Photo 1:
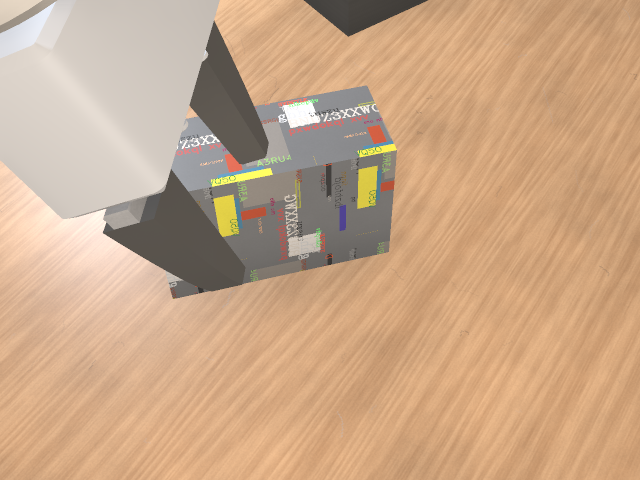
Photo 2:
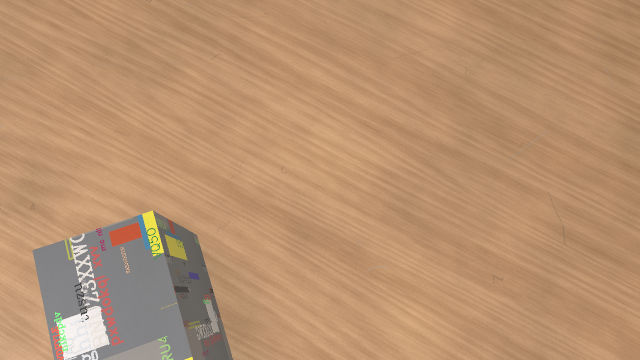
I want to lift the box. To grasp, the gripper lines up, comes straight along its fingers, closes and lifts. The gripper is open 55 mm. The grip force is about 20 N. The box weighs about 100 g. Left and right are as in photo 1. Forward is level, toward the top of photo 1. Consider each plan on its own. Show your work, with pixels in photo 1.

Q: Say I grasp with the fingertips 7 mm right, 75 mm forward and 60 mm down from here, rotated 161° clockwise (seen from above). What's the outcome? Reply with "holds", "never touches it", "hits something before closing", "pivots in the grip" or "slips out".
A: Open fingertips: (266, 141) and (289, 219)
Their height above the table: 47 mm
Way in: clear.
The fingers overlap it by 34 mm from their tips.
Width at the pads: 47 mm
Once gripped, the pads press on it head-on.
Weight: about 100 g
Center of mass: (268, 193)
The pads can hold that.
Answer: holds

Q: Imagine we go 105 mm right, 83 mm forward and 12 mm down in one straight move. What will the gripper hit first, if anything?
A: Path of the gripper's tip: (243, 213) to (490, 90)
Height above the table: 106 mm to 94 mm
Nothing is in the way.
Answer: Nothing

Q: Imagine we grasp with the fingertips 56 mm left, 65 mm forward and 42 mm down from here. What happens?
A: Open fingertips: (126, 215) and (153, 130)
Their height above the table: 64 mm
Way in: clear.
The fingers overlap it by 12 mm from their tips.
They meet a corner or a slope.
That's too steep for friction to hold.
Answer: It slips out as the fingers close.
